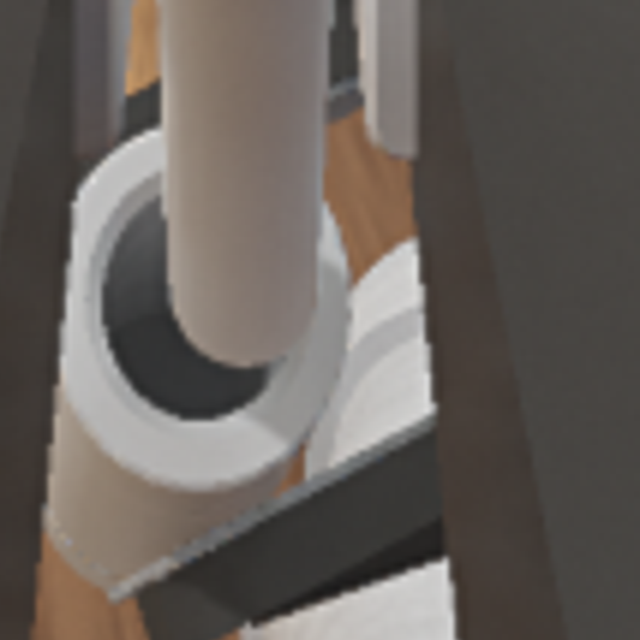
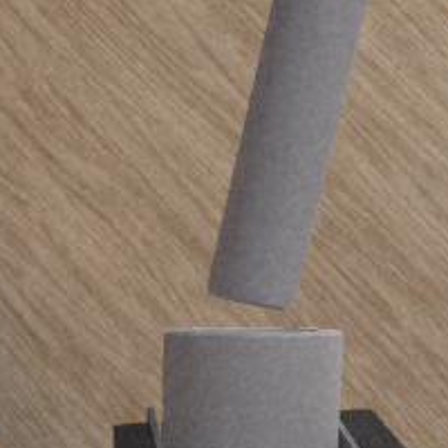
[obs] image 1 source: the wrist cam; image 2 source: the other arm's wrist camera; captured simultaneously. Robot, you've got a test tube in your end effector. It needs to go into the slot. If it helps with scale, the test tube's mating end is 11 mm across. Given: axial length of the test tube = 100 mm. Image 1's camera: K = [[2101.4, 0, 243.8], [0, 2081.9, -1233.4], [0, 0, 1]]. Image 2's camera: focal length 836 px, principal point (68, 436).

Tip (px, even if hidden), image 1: (244, 284)
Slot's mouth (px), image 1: (200, 295)
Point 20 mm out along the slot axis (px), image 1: (225, 225)
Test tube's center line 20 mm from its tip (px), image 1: (244, 150)
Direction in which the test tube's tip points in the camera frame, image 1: [0.00, 0.85, 0.53]
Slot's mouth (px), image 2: (251, 329)
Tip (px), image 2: (248, 302)
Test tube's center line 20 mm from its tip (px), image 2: (286, 140)
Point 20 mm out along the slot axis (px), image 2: (257, 169)
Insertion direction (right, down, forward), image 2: [0.00, 0.99, 0.16]
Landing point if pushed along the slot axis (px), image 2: (247, 330)
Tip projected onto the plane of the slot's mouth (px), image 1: (239, 295)
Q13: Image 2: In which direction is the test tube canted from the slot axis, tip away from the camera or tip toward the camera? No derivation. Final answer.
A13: Toward
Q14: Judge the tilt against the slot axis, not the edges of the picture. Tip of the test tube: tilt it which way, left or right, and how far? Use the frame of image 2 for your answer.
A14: 11° to the right
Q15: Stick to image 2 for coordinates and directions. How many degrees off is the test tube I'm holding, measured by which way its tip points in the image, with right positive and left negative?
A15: -11°
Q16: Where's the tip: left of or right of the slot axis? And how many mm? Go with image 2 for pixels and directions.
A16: Left, 0.5 mm
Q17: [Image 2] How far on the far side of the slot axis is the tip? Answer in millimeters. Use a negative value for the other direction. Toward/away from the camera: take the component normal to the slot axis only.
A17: -2.9
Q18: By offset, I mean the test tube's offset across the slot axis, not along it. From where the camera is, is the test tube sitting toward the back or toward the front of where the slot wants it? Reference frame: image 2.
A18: front
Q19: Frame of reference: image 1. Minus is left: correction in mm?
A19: -2.9 mm
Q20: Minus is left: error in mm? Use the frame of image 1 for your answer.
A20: 2.9 mm
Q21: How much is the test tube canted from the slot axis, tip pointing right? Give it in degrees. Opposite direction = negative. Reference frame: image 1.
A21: +5
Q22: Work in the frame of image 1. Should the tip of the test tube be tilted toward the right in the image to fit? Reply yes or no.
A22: no
